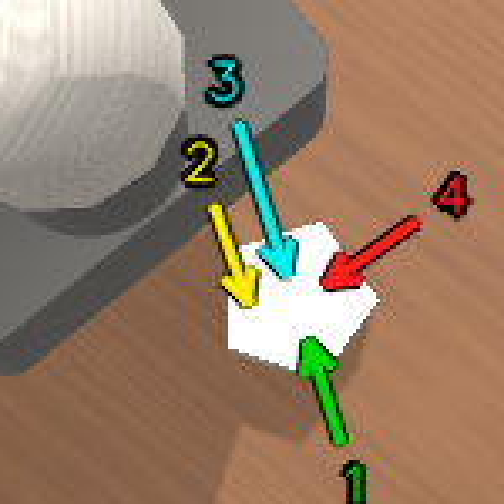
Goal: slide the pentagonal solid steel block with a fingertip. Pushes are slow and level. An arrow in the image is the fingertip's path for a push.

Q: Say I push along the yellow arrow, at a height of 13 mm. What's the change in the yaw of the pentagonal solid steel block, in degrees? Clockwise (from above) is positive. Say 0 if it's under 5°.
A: -32
